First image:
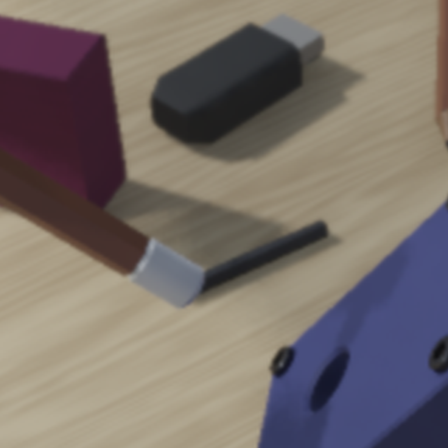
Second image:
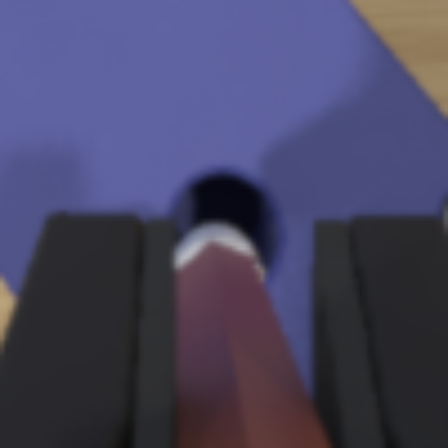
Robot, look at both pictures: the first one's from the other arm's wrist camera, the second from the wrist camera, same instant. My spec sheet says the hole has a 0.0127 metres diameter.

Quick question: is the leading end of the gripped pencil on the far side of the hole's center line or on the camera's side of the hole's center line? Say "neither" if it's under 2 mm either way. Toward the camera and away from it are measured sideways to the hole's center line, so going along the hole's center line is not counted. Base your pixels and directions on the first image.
neither

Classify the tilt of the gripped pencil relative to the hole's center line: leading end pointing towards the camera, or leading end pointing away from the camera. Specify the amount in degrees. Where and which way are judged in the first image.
0°
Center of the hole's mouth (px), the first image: (326, 379)
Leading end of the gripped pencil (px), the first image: (194, 291)
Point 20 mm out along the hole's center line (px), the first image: (237, 326)
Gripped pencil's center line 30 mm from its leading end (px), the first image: (50, 206)
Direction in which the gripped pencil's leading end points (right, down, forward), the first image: [0.79, 0.52, 0.33]
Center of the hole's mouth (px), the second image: (224, 235)
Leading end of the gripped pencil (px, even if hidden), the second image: (215, 273)
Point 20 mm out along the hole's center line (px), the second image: (228, 256)
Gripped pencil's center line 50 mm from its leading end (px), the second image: (234, 373)
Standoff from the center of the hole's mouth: 30.3 mm
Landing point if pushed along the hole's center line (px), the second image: (210, 238)
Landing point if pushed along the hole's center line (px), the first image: (329, 372)
